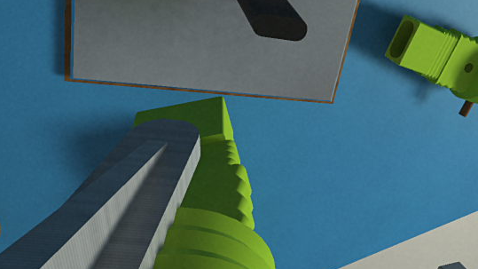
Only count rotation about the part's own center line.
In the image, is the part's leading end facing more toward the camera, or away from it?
away
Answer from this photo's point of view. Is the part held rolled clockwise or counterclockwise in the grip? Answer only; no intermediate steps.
counterclockwise
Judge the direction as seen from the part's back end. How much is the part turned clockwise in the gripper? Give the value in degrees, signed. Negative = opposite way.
-12
